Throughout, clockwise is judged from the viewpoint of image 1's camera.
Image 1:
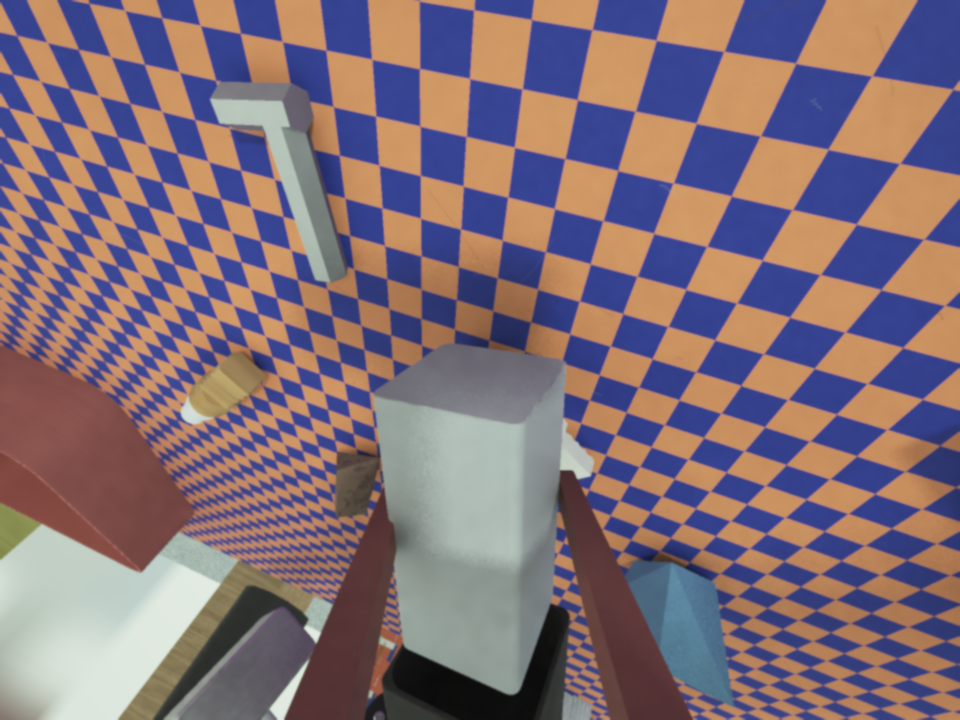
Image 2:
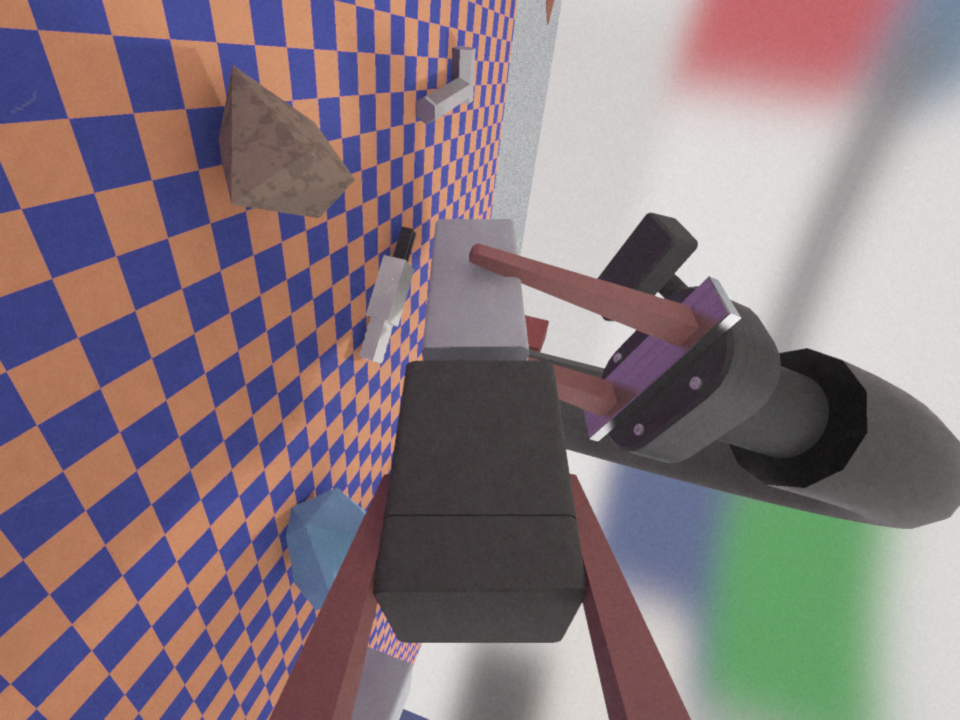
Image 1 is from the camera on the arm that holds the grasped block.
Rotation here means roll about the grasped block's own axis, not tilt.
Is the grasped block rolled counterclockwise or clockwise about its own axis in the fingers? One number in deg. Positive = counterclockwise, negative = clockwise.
-25
